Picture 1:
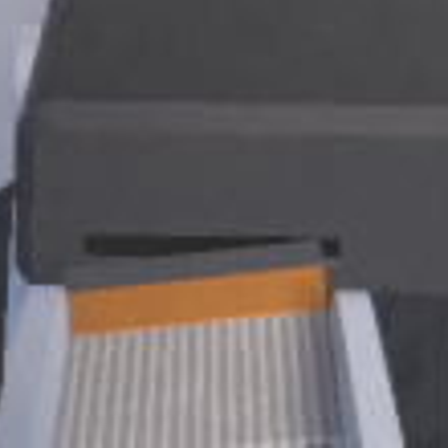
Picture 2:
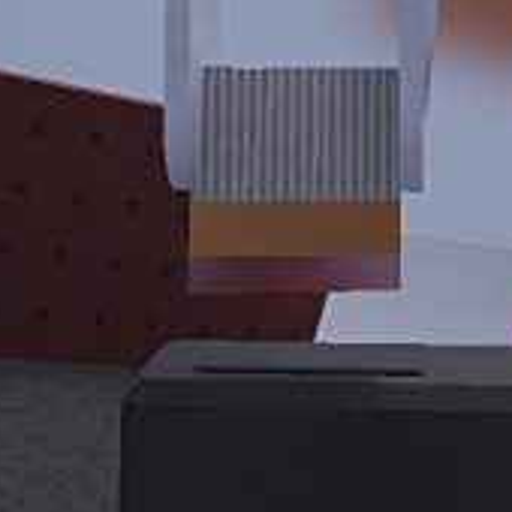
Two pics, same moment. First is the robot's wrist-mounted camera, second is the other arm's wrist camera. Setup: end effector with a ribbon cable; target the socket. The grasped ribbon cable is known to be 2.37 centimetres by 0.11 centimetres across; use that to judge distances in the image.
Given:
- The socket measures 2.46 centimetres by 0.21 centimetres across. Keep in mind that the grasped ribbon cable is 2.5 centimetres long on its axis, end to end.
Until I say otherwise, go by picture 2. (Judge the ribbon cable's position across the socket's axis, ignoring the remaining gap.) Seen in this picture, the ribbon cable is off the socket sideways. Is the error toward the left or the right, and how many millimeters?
Toward the left, 1.4 mm
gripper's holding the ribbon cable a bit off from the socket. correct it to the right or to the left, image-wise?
to the right
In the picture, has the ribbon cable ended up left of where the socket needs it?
Yes
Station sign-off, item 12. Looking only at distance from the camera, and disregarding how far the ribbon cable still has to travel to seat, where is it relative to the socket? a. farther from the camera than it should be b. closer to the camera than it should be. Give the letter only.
a
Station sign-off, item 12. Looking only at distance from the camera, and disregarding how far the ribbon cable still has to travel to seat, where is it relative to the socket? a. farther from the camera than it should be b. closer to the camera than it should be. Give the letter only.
a
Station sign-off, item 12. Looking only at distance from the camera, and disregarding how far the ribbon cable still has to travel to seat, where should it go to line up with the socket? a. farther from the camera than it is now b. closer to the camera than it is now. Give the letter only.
b
